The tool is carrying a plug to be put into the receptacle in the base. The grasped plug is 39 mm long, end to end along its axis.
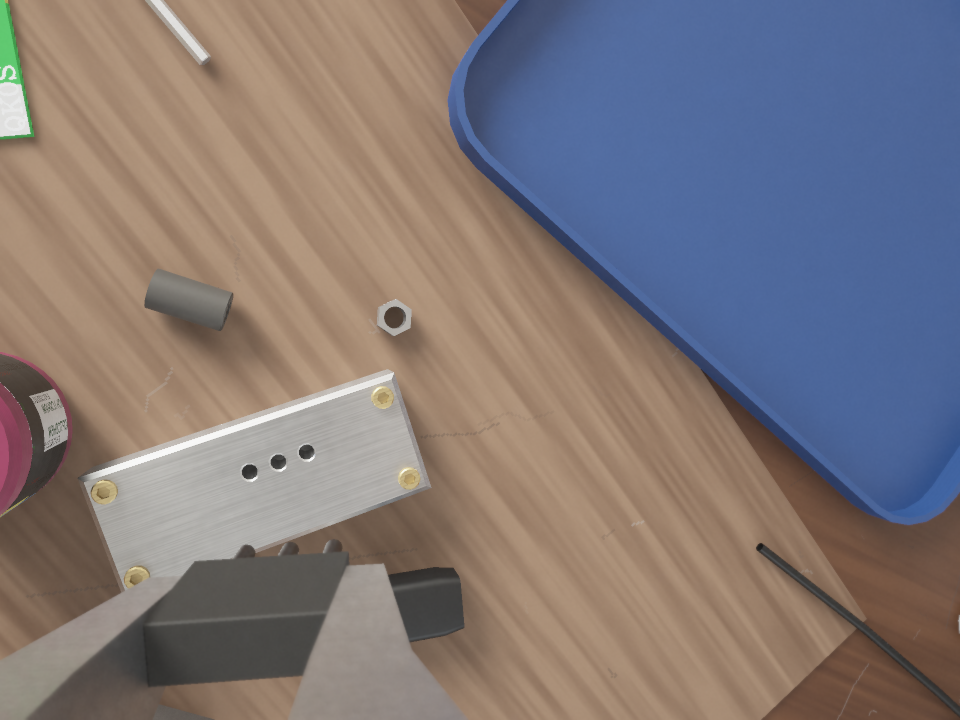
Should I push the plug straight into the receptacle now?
No. Tilt the plug's tail end 10 degrees right and 3 degrees up in the image, pivoting on its tip. Twist it 15 degrees counterclockwise, as seen from its tail end. Move the plug 3 mm left and 4 mm up in the image. Then guide it straight in.
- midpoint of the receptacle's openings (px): (278, 462)
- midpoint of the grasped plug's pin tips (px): (290, 550)
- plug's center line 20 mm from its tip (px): (268, 593)
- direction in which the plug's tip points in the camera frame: [-0.07, -0.10, 0.99]
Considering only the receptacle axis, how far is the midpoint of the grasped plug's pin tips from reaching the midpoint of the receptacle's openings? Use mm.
Can't tell exactly from nearly end-on: roughly 56 to 78 mm. A look from the side would settle it.
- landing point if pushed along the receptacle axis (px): (290, 474)
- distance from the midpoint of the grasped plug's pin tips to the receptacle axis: 5 mm
